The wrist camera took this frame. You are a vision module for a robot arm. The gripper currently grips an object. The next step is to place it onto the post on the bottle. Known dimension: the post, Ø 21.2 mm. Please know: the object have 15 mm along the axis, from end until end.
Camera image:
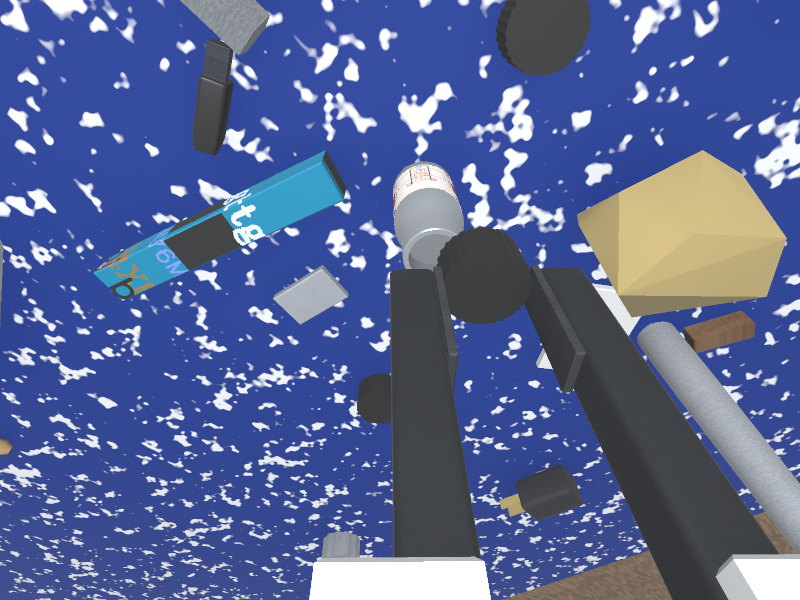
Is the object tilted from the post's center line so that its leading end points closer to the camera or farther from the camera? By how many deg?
0 deg
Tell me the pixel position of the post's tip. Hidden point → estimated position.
[434, 257]
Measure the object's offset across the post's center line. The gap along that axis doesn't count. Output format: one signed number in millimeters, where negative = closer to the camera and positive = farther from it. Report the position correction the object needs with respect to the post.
-6.6
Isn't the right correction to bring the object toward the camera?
Yes
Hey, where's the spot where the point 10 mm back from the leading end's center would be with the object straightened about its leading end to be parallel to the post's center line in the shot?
[483, 280]
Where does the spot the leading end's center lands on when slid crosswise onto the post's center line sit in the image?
[434, 257]
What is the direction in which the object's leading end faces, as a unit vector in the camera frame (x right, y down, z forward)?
[0.00, -0.57, 0.82]
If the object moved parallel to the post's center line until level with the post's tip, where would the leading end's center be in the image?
[477, 263]
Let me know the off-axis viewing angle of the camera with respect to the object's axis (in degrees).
33 deg
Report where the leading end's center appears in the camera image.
[477, 263]
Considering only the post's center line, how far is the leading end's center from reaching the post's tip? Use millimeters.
0.2 mm
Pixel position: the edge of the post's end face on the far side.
[442, 281]
